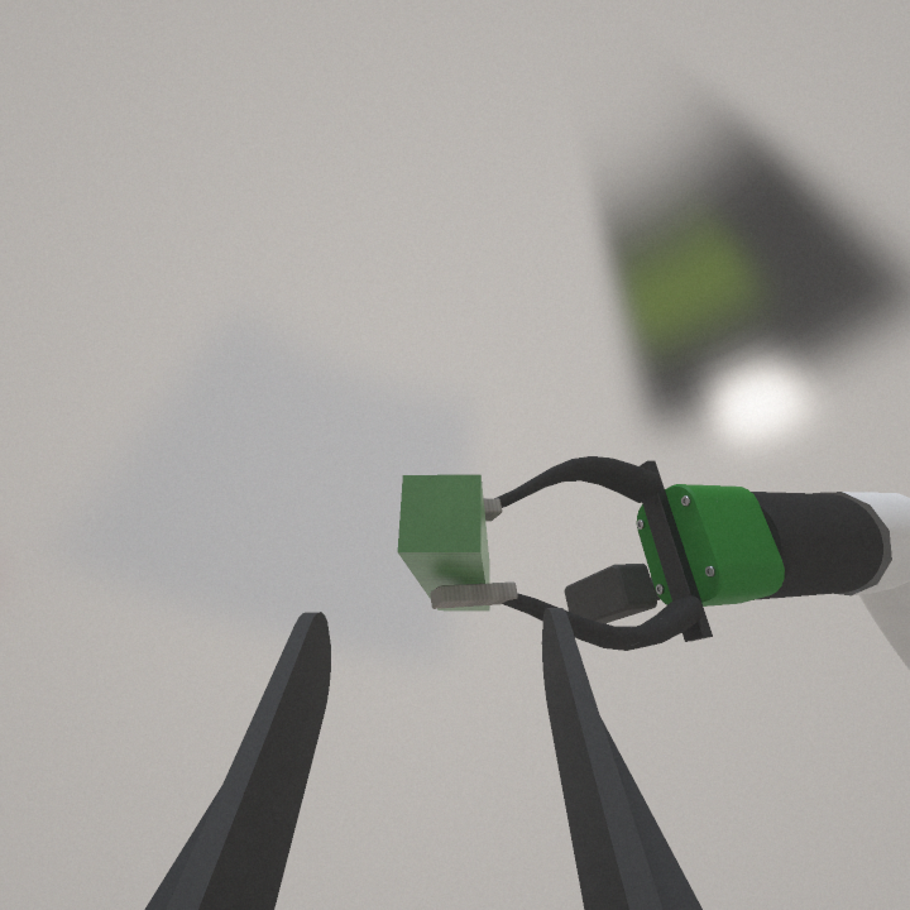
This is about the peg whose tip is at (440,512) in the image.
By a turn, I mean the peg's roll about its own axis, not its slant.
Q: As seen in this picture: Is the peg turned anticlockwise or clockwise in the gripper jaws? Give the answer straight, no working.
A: Clockwise
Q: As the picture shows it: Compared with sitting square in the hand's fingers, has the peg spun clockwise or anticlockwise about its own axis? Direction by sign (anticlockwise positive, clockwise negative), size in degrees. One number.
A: -9
